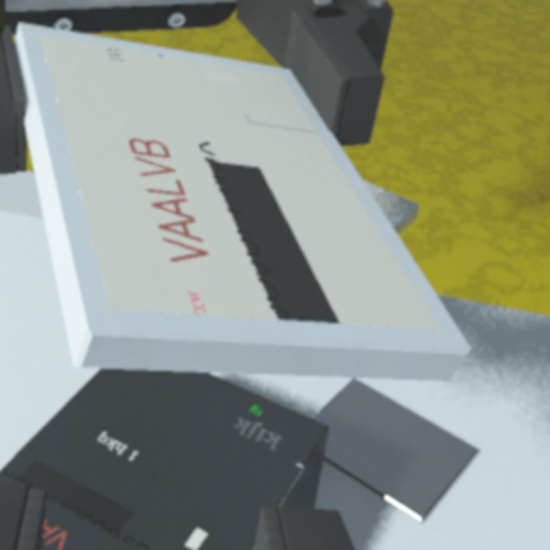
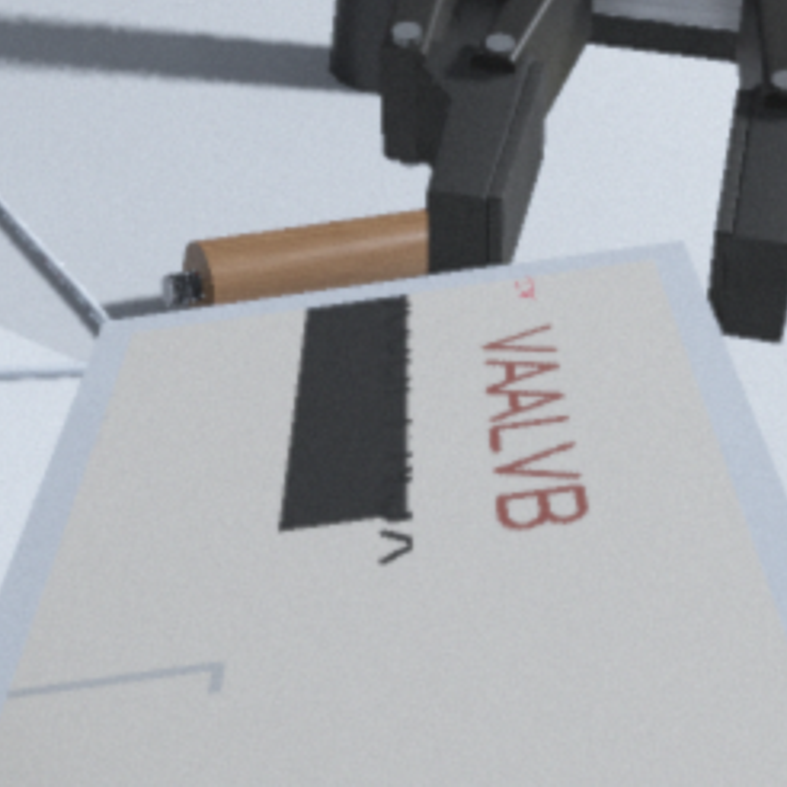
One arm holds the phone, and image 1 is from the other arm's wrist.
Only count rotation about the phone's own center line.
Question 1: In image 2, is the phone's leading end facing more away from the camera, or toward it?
Away

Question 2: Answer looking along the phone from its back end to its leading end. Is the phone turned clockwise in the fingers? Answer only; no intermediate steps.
No

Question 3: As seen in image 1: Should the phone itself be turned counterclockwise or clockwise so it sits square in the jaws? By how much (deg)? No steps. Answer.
Counterclockwise, 14 deg

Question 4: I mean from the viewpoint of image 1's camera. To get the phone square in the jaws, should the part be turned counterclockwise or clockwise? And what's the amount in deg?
Counterclockwise, 14 deg
